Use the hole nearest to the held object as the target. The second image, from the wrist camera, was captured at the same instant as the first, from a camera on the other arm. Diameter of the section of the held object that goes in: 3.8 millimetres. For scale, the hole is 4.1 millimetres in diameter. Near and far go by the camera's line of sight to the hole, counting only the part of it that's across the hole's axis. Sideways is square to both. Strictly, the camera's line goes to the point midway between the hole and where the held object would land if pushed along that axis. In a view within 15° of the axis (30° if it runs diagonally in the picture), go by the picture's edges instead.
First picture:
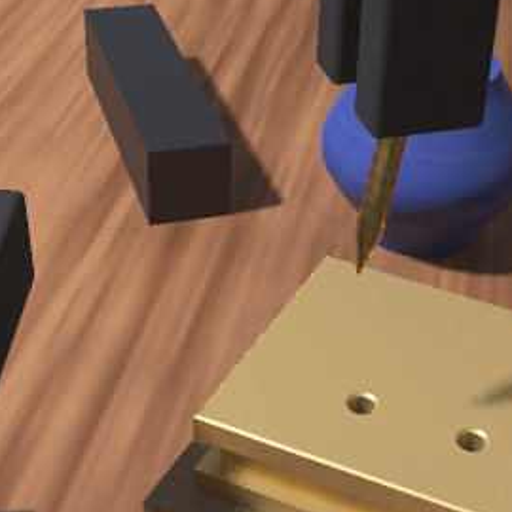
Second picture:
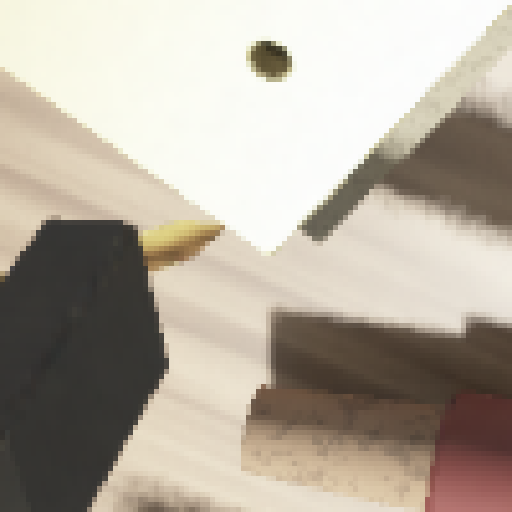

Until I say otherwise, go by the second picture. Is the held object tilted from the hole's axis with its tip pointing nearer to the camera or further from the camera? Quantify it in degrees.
5° further
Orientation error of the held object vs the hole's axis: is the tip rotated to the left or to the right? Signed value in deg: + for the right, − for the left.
+25
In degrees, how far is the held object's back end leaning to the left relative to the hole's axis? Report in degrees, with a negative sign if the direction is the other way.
+25
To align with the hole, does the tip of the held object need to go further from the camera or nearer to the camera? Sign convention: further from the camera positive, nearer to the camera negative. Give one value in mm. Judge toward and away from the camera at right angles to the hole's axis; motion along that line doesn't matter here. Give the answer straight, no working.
-1.5
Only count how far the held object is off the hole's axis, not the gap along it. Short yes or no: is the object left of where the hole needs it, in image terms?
No
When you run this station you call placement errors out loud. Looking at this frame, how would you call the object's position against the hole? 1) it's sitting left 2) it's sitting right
2
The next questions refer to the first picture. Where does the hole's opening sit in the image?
(362, 403)
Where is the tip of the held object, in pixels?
(358, 273)
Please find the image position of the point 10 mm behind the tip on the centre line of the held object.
(376, 202)
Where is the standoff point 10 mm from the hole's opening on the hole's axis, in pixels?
(367, 350)
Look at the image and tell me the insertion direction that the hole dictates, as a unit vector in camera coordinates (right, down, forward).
[-0.05, 0.84, 0.55]
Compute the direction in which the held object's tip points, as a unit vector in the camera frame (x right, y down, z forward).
[-0.24, 0.96, 0.17]
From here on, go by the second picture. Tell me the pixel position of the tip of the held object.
(222, 226)
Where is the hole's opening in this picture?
(269, 60)
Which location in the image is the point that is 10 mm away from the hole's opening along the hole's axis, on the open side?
(240, 108)
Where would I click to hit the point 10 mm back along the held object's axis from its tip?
(151, 251)
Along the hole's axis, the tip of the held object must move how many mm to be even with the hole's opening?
26.0 mm
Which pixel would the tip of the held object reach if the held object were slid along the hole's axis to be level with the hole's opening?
(300, 91)
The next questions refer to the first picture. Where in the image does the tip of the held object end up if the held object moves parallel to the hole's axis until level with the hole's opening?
(345, 419)
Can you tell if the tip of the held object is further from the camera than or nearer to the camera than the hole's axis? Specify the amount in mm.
3.8 mm nearer
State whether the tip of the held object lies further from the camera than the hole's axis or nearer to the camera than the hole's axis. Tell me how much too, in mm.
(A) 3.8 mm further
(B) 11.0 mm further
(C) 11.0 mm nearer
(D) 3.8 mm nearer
D
